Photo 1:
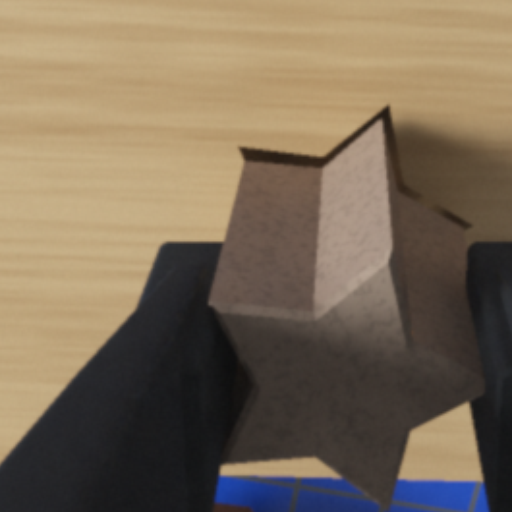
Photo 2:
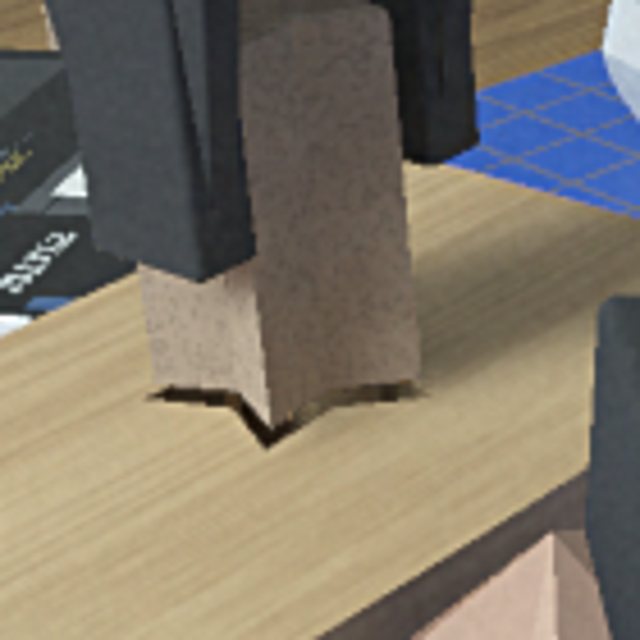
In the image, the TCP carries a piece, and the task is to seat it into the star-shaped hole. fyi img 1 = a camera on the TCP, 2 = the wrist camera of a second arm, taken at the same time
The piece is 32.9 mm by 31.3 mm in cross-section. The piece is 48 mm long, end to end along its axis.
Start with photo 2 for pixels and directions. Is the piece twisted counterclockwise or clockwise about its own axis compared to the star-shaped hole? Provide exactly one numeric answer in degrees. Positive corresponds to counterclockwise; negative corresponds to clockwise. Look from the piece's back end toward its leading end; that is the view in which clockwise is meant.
2
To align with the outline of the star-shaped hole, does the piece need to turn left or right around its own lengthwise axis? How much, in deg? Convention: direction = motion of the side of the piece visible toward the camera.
left, 2°
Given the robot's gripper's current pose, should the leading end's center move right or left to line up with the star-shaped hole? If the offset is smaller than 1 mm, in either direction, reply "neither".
neither
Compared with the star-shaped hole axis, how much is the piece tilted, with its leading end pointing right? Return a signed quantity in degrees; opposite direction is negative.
0
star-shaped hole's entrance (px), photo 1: [343, 222]
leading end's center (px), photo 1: [343, 225]
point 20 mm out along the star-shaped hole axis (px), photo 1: [342, 279]
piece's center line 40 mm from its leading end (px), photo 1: [341, 356]
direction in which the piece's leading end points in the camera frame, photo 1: [0.00, -0.38, 0.93]
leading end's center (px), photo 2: [293, 365]
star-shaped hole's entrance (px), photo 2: [294, 375]
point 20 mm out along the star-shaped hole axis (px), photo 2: [277, 227]
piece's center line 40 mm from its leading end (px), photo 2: [259, 59]
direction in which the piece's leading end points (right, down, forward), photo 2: [0.10, 0.91, 0.41]
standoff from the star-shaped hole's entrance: 1.3 mm
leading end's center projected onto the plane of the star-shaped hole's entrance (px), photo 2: [294, 375]
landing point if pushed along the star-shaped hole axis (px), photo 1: [343, 222]
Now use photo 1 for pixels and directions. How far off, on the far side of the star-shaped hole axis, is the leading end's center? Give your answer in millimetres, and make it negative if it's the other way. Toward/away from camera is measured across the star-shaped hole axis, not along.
0.0
